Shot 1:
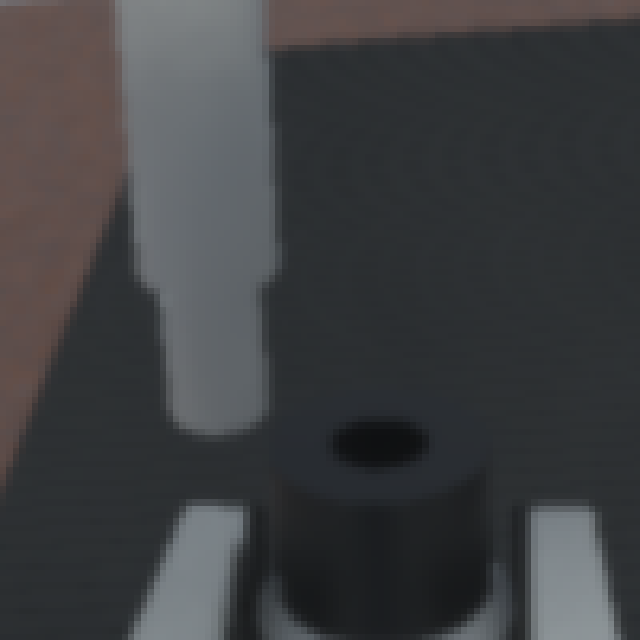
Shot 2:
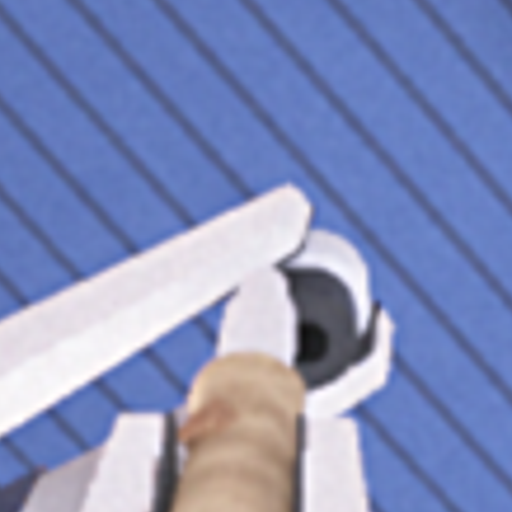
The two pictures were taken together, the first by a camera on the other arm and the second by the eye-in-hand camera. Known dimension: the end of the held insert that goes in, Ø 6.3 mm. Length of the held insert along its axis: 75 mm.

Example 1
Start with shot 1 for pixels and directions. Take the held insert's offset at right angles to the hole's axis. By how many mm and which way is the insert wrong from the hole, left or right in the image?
10.4 mm left

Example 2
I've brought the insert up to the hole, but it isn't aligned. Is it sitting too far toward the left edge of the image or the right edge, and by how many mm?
The left edge, 10.4 mm

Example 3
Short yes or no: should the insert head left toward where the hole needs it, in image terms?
No

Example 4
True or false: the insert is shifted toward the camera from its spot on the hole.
False

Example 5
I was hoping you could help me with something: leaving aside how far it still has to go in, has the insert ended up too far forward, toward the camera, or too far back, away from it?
back
